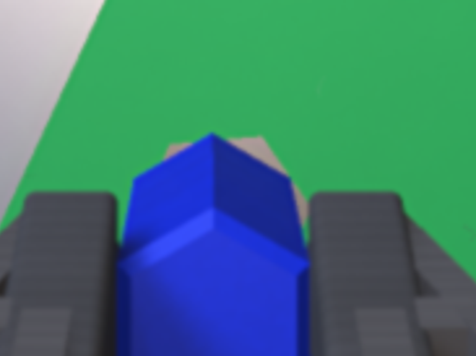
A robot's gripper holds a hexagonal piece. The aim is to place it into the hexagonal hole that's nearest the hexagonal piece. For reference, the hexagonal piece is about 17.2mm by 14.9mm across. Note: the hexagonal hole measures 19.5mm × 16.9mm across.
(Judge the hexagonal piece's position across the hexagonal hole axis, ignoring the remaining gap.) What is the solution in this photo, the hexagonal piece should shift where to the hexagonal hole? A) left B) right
B
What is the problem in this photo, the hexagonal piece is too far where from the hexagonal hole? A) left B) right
A
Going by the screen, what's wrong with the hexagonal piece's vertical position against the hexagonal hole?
It's high
